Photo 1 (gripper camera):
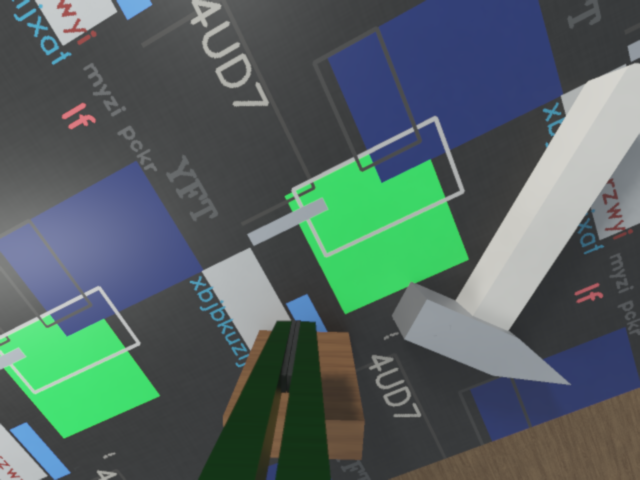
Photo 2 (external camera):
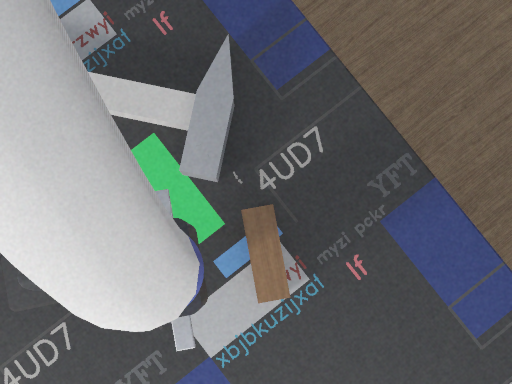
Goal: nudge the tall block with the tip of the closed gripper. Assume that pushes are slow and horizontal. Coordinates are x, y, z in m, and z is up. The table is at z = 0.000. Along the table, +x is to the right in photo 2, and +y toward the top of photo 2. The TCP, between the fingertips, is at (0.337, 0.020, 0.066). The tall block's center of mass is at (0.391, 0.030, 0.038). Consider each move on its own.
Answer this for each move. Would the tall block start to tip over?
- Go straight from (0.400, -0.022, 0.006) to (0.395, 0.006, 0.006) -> No
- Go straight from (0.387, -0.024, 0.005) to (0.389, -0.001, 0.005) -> No
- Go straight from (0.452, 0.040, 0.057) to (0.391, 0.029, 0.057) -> Yes
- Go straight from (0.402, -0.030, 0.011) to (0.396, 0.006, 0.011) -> No
